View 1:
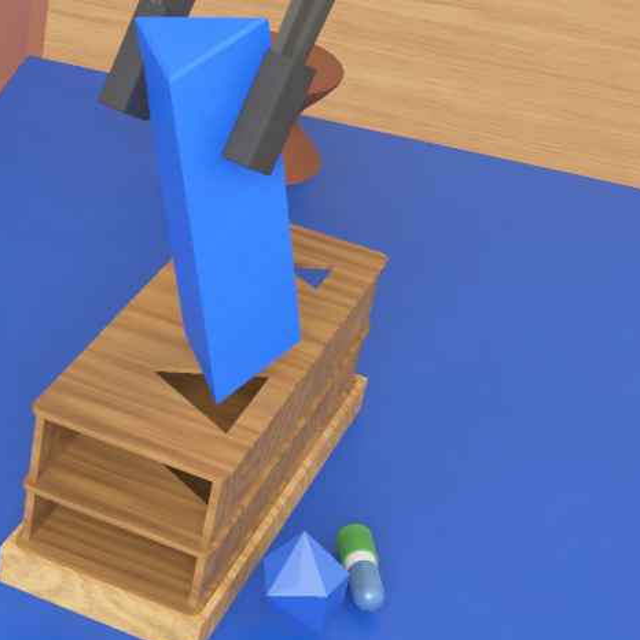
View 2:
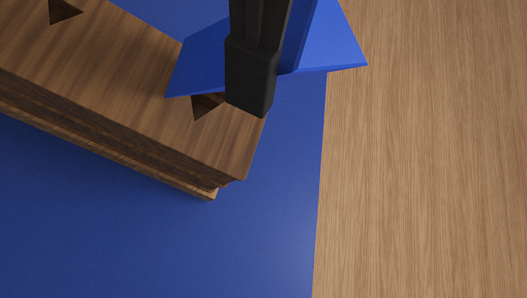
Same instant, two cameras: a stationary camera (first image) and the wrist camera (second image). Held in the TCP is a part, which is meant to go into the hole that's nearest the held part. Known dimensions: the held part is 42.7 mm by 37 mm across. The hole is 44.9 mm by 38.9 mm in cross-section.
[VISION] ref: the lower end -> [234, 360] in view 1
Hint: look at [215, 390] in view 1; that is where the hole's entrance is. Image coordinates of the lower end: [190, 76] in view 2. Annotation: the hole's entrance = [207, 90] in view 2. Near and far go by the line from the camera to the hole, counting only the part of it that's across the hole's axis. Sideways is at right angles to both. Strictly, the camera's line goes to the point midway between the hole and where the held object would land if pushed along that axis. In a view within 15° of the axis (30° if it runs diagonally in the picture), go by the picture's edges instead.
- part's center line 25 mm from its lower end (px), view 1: [226, 305]
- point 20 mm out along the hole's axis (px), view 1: [225, 342]
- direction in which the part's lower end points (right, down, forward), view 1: [0.17, 0.71, 0.68]
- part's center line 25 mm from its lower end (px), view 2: [207, 71]
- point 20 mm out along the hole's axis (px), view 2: [218, 78]
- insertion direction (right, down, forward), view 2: [-0.47, 0.24, 0.85]
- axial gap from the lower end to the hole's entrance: 0.0043 m
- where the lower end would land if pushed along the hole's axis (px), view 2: [188, 79]
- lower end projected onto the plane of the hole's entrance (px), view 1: [232, 371]
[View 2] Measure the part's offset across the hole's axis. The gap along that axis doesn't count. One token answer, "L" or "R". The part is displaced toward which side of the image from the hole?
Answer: L
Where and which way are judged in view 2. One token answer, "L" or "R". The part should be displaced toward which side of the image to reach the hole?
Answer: R
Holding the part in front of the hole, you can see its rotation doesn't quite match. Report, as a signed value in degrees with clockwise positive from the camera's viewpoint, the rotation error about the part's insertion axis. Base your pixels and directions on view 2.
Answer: +22.0 degrees
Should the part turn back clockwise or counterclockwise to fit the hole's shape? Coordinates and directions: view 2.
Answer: counterclockwise
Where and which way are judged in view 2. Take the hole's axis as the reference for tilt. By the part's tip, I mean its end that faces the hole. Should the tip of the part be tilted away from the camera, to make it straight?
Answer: No
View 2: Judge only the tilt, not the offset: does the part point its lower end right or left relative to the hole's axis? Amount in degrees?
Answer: 15.0° left
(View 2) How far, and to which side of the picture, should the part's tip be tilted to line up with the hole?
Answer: 15.0° to the right
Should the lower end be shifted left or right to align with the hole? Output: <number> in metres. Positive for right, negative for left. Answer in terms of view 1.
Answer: -0.0043
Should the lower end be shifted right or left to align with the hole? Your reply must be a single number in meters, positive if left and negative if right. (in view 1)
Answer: 0.0043
